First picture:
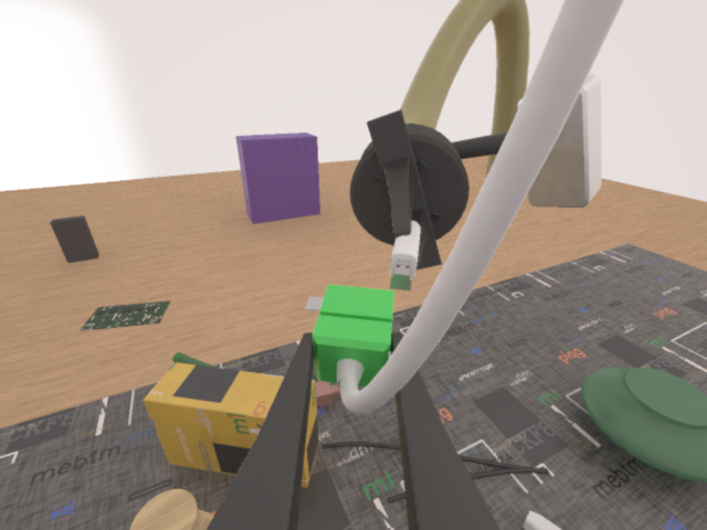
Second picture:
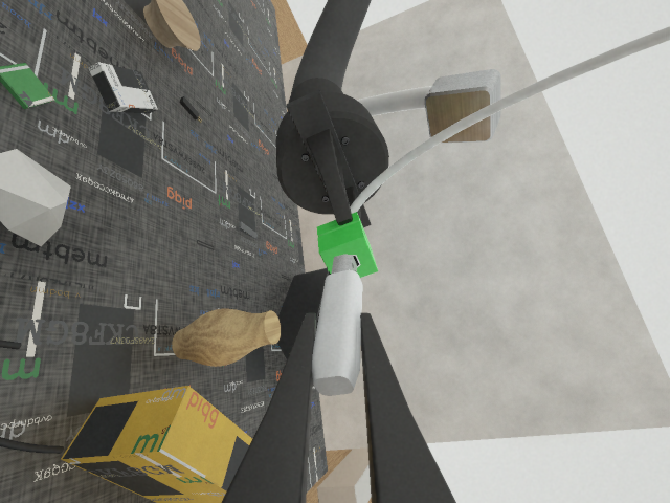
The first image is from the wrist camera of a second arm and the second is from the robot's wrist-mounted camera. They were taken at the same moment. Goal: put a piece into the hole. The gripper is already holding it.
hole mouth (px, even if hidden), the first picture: (360, 309)
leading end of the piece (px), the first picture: (400, 282)
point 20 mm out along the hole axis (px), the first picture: (366, 273)
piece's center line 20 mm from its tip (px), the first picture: (404, 258)
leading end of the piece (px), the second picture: (346, 262)
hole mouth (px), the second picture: (349, 263)
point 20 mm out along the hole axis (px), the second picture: (355, 293)
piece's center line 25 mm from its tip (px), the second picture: (341, 307)
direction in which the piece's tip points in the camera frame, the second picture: [0.09, -0.58, 0.81]
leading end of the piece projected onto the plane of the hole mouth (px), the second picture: (341, 240)
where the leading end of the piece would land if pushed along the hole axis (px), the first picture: (399, 311)
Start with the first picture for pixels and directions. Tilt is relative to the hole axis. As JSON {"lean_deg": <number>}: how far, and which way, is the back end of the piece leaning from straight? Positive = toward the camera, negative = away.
{"lean_deg": -9}
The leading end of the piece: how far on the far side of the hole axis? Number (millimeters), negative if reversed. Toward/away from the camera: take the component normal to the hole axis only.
-1.6
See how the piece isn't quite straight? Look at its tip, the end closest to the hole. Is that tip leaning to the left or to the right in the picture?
Left
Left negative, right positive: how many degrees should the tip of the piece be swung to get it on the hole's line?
4°
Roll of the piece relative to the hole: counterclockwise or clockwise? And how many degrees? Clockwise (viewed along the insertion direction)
1 deg clockwise
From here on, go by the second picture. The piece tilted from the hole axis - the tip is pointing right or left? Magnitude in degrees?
10 deg right
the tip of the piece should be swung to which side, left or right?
left
